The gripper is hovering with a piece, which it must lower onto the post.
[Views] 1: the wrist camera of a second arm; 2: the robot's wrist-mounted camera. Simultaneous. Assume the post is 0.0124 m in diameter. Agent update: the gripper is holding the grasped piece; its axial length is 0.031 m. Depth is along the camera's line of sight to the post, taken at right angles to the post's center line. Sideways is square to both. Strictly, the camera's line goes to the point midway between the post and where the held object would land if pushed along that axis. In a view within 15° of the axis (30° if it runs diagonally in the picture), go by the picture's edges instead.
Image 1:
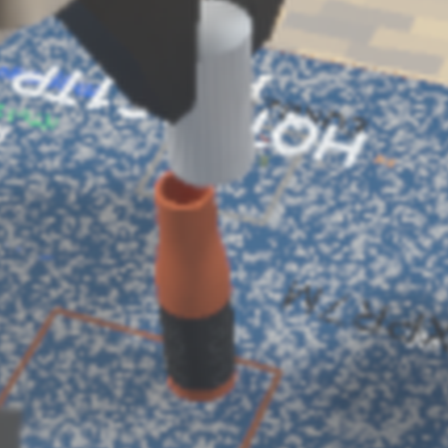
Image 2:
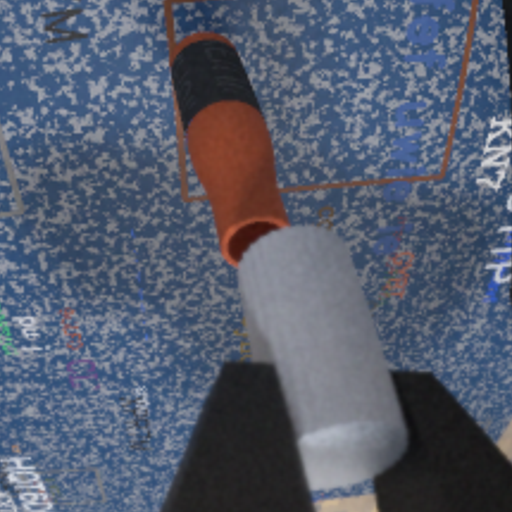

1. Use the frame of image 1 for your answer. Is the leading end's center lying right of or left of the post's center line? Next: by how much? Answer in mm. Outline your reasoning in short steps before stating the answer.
Leading end at [211, 156], post at [184, 187]
Gap along the axis ≈ 13.0 mm
Pushed straight on, it lands at [214, 204]
Its miss has a component of 28.6 px right
Scale that way ≈ 4.99 px/mm
Offset = 28.6 / 4.99 = 5.7 mm
Answer: right, 5.7 mm

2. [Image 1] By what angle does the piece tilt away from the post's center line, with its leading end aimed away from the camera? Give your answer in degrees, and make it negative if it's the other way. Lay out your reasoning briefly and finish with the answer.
If it were straight, the piece would be seen about 47° from end-on
It's seen about 48° from end-on
Its rear end leans 48 - 47 = 1° away from the camera, so its leading end points towards the camera
Answer: -1

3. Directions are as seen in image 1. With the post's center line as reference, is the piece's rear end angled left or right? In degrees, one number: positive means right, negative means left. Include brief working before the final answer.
Leading end at [211, 156]
30 mm back along its center line: [203, 31]
If it were straight, that would be at [202, 31]
The difference has a component of 0.9 px right
At about 5.64 px/mm, that's 0.9 / 5.64 = 0.2 mm
Its rear end leans asin(0.2 / 30) = 0° that way
Answer: 0

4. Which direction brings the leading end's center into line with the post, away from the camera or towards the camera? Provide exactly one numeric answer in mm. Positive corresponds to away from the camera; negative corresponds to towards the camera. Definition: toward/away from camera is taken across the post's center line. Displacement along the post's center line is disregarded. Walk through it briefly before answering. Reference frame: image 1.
Image 1: leading end at [211, 156], post at [184, 187]
Image 2: leading end at [293, 267], post at [257, 244]
Let g be the gap along the axis, d the offset away from image 1's camera, and s the offset to the right in image 1
s ≈ 5.7 mm
In image 1 it looks 5.4 mm out along the axis: 0.72 g + 0.69 d - 0.01 s = 5.4
In image 2 it looks 4.3 mm across the axis (right is positive): -0.97 d - 0.23 s = 4.3
Solving: g = 13.1 mm, d = -5.8 mm
Answer: 5.8
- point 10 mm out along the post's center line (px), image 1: [181, 150]
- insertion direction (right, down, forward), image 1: [0.08, 0.65, 0.76]
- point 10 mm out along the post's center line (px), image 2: [268, 289]
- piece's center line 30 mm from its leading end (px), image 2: [339, 452]
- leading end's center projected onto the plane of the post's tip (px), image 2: [275, 207]
